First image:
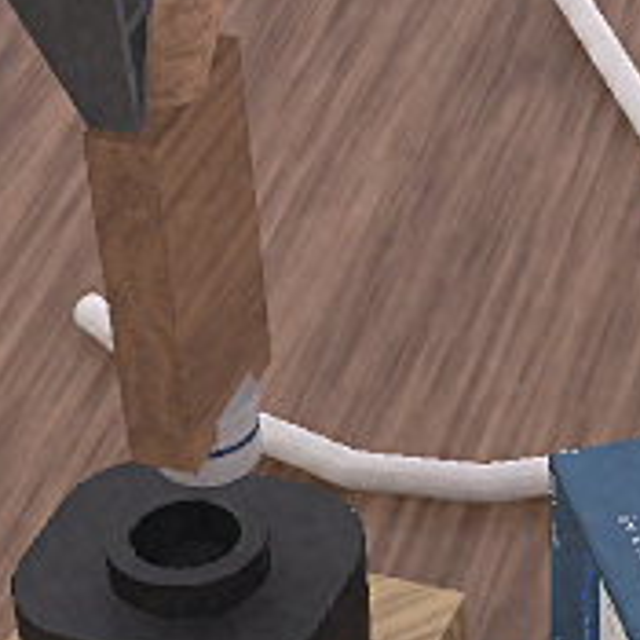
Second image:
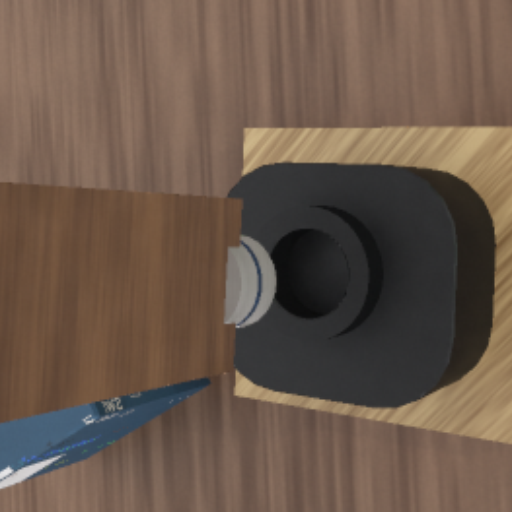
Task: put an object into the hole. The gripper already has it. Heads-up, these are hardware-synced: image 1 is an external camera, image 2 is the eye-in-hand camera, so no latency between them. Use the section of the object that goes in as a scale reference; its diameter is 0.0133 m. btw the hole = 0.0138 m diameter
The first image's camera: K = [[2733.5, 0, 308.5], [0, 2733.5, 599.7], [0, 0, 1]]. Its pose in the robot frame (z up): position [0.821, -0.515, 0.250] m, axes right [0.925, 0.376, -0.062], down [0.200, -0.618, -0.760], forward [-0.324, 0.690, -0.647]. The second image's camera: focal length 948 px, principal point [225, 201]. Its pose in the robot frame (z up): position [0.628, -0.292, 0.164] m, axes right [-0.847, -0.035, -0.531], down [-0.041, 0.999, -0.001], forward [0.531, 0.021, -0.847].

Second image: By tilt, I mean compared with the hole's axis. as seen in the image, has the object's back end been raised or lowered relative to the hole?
it's been raised.
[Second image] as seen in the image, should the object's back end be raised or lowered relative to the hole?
it should be lowered.
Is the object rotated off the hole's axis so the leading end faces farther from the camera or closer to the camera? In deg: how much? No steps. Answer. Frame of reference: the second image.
farther, 0.3 deg
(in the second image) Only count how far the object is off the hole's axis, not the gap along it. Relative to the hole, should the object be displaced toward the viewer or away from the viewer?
Toward the viewer
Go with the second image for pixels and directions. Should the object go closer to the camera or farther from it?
Closer
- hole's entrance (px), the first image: [185, 532]
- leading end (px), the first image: [208, 453]
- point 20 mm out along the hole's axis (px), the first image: [170, 404]
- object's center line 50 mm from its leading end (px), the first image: [164, 100]
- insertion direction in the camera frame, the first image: [0.06, 0.76, 0.65]
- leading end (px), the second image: [237, 280]
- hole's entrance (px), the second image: [305, 273]
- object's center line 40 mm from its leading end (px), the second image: [43, 294]
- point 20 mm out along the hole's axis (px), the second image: [237, 283]
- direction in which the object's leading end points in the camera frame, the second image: [0.53, 0.03, 0.85]
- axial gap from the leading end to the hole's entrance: 13.1 mm
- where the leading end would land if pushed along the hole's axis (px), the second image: [281, 274]
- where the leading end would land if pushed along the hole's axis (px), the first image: [217, 536]
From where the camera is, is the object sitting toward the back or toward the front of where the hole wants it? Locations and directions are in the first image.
front
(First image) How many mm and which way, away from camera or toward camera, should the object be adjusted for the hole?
1.5 mm away from the camera.
